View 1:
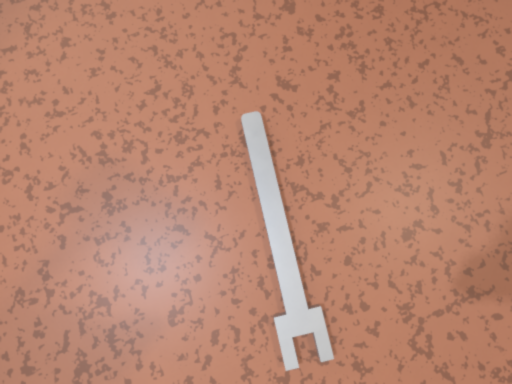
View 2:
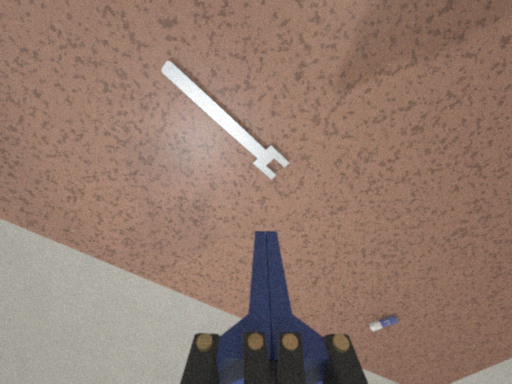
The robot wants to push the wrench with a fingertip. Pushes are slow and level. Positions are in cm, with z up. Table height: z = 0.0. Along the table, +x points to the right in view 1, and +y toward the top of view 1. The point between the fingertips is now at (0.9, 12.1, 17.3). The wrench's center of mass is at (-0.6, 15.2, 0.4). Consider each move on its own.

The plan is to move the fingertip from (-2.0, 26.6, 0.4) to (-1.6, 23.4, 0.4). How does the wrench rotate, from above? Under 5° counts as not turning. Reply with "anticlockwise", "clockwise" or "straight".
straight

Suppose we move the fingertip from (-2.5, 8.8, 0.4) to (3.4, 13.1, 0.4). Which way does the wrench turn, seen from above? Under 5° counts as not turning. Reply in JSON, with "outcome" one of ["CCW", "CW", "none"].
{"outcome": "CCW"}

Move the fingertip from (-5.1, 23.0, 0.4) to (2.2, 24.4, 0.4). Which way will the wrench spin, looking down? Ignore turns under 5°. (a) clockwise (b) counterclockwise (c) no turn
a

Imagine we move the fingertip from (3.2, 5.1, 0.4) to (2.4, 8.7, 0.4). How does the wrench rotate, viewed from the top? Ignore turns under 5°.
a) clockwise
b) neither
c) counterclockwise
b

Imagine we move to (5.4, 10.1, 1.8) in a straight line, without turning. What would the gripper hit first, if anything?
Nothing
